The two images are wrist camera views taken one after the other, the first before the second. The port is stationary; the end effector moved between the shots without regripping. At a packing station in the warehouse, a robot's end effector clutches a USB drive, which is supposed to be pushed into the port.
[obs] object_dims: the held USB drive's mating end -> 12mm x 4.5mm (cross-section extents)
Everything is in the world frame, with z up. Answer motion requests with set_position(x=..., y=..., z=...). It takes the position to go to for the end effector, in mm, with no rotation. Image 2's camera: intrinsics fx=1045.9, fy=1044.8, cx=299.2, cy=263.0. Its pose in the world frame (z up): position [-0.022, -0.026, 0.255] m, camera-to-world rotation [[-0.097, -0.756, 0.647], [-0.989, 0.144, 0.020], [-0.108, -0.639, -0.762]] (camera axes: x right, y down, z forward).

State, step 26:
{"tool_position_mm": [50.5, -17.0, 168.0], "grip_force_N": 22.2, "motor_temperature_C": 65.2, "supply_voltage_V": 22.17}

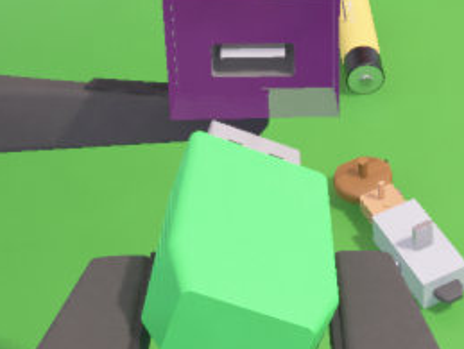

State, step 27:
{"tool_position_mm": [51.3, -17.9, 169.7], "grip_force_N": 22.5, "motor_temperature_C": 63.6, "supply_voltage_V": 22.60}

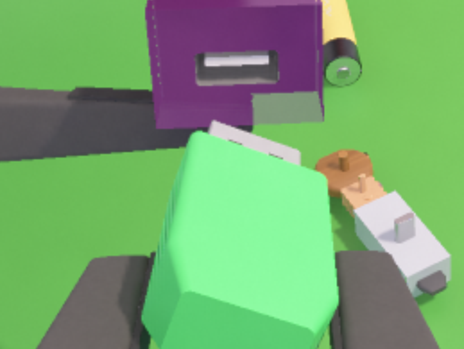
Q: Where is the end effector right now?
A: [51.3, -17.9, 169.7]
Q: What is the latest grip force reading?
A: 22.5 N
